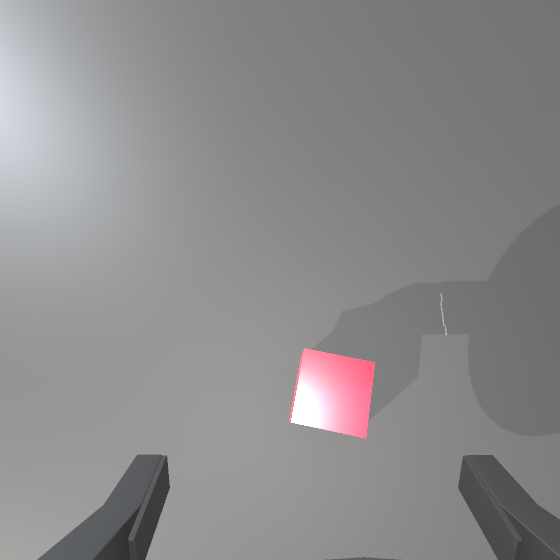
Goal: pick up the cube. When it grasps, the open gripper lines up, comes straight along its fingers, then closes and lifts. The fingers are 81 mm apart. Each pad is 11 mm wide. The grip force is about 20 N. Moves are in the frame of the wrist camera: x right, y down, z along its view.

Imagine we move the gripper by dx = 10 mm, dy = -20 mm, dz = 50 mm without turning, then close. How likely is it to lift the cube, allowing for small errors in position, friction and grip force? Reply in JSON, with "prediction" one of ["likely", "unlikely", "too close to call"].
{"prediction": "likely"}
